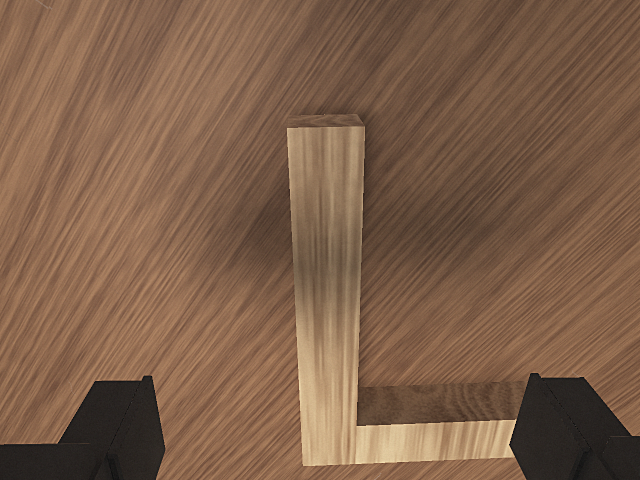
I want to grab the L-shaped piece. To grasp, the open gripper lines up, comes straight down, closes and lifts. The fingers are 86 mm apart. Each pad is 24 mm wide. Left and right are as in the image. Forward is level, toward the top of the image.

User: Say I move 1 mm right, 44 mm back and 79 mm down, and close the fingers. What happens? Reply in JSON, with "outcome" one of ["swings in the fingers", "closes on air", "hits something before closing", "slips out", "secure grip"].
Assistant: {"outcome": "secure grip"}
